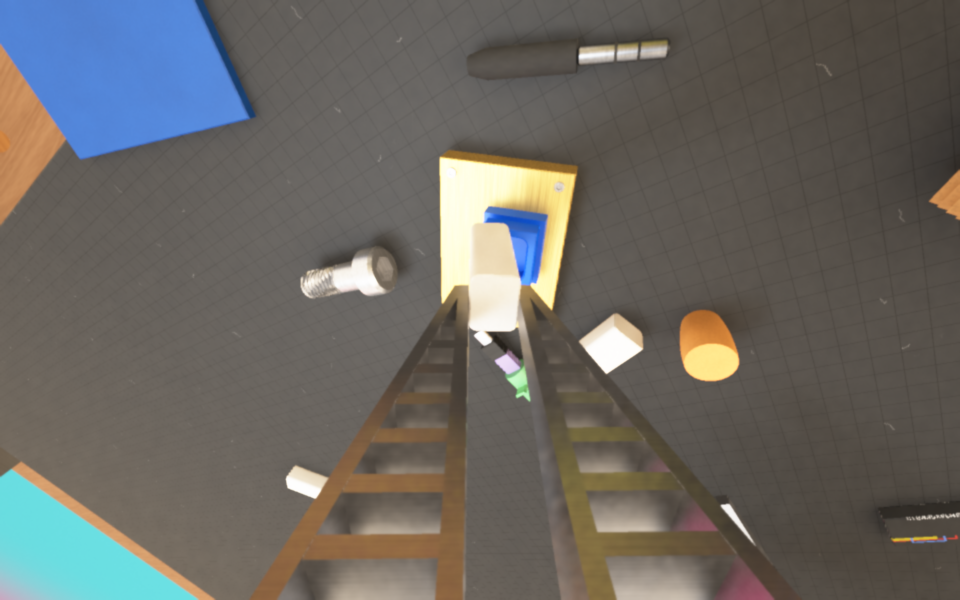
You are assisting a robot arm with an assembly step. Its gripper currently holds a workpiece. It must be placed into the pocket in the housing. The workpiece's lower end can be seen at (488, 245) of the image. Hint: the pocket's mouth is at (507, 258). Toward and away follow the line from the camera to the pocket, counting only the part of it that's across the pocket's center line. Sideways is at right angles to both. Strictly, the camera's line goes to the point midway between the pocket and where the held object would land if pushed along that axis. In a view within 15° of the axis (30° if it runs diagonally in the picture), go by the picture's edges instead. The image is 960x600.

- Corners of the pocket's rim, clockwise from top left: (490, 234), (527, 240), (522, 281), (488, 274)
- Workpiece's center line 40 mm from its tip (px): (493, 295)
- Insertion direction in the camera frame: [0.27, -0.55, 0.79]
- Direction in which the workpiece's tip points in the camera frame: [-0.02, -0.48, 0.88]
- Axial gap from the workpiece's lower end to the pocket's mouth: 0.011 m
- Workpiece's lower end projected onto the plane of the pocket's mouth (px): (495, 233)
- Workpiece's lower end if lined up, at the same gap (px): (500, 271)
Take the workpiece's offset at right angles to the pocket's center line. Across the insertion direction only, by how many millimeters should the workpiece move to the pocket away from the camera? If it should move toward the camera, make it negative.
+8 mm
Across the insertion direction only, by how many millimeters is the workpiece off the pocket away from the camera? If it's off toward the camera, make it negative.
-8 mm
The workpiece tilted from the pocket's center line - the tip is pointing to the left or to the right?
Left
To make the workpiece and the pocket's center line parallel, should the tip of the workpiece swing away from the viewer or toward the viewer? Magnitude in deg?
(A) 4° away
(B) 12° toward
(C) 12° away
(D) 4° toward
B
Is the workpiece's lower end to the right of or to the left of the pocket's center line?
Left
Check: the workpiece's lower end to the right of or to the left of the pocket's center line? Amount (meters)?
Left, 0.009 m
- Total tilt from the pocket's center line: 17°
